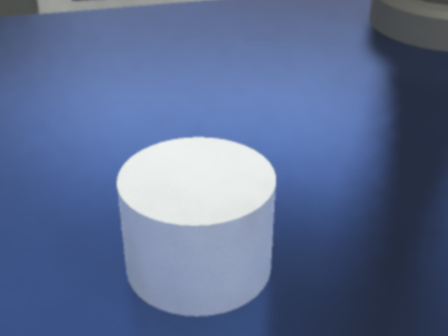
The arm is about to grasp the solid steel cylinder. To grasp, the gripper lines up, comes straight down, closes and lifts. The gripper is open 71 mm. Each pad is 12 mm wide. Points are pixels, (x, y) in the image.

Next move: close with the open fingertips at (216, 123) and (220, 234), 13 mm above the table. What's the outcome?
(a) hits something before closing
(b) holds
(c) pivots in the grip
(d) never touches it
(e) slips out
a
